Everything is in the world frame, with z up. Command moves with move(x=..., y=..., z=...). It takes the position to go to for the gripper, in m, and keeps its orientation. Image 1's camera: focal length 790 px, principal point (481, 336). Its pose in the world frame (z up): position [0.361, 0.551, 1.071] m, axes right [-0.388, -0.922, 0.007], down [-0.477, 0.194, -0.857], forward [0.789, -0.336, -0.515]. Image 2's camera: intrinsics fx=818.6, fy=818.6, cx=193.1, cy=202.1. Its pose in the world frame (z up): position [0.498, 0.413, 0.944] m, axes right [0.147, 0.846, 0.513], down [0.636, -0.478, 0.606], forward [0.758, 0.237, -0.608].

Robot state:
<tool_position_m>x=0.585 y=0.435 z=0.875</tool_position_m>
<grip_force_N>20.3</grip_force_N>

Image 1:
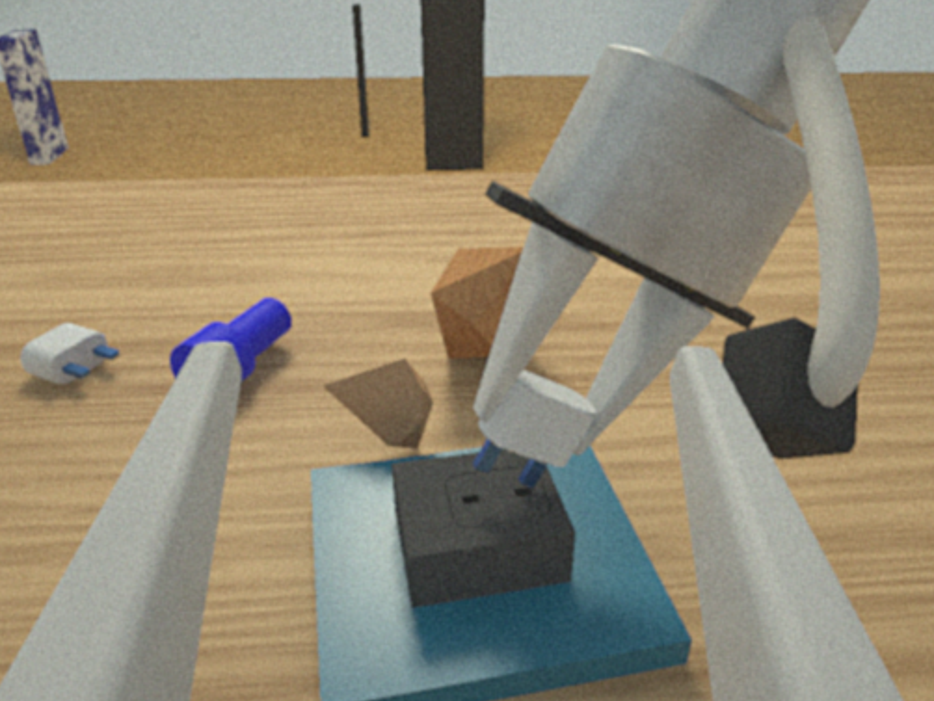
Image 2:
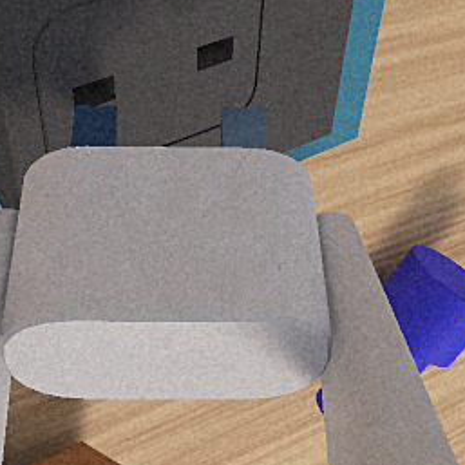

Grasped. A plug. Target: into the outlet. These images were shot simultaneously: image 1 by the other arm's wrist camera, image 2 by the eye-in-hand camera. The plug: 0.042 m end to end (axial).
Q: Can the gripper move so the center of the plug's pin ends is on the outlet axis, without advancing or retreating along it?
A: move(x=0.584, y=0.438, z=0.875)
